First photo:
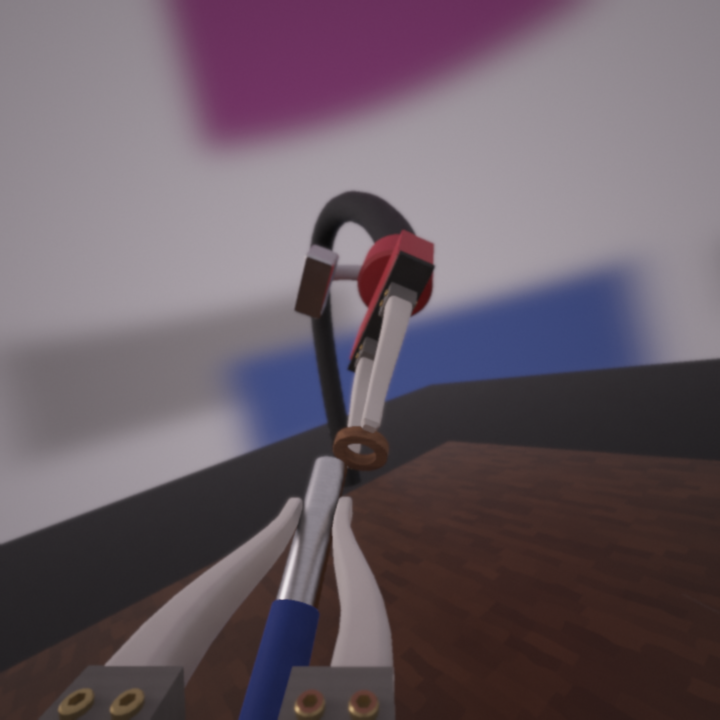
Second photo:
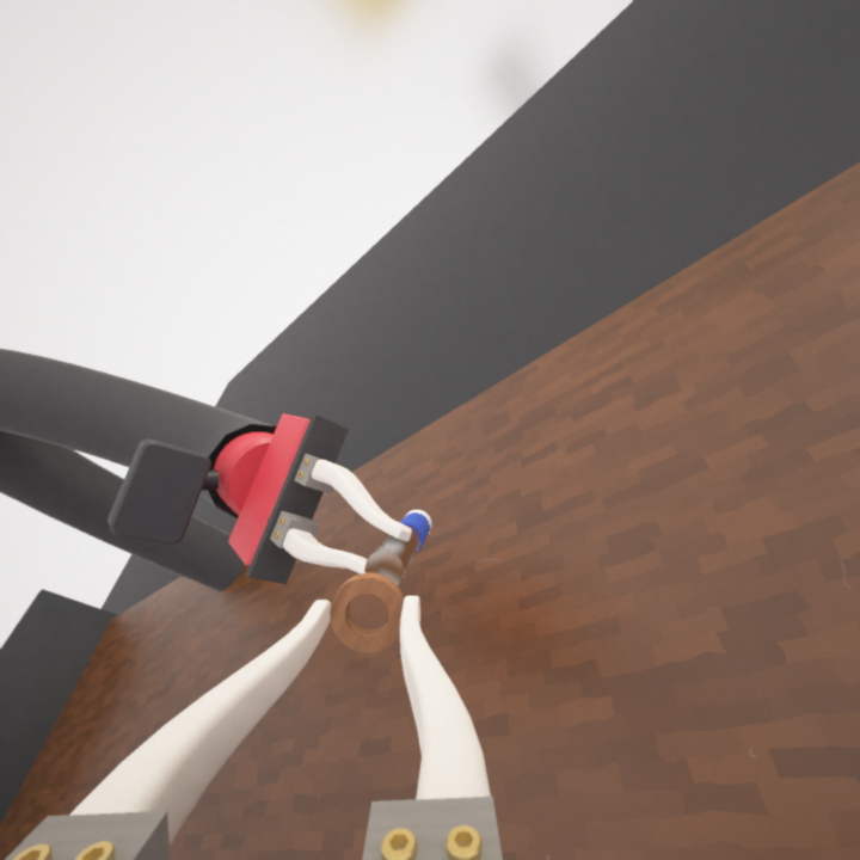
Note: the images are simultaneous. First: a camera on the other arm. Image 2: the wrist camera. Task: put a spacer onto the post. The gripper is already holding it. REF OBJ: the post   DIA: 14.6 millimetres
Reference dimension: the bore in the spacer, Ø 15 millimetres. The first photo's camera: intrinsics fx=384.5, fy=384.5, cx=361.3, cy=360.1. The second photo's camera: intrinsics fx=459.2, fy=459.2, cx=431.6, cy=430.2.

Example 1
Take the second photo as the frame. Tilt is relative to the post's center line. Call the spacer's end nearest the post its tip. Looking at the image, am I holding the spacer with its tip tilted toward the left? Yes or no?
Yes

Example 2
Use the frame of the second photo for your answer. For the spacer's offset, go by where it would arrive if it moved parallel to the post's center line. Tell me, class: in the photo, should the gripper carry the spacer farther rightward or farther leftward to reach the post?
It should carry it farther rightward.

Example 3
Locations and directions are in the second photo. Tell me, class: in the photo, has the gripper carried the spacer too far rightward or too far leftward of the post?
It has carried it too far leftward.

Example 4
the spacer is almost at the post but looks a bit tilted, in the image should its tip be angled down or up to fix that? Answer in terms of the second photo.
its tip should be angled down.

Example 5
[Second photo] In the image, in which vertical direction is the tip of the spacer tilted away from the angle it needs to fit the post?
Up

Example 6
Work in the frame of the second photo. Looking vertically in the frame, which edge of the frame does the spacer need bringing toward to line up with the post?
The top edge

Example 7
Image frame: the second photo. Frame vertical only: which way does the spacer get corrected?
Toward the top
